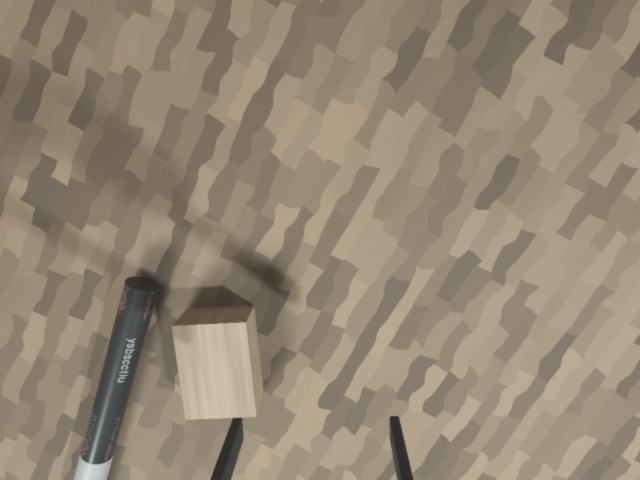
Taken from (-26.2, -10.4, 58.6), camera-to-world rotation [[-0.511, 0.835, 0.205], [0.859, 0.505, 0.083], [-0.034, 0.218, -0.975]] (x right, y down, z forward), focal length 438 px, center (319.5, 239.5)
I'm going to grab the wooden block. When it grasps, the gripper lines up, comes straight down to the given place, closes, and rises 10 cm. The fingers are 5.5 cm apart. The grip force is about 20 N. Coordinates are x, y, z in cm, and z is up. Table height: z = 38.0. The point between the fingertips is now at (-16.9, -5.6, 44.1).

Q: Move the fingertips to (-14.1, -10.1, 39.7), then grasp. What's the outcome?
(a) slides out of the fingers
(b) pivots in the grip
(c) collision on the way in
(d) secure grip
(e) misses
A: d
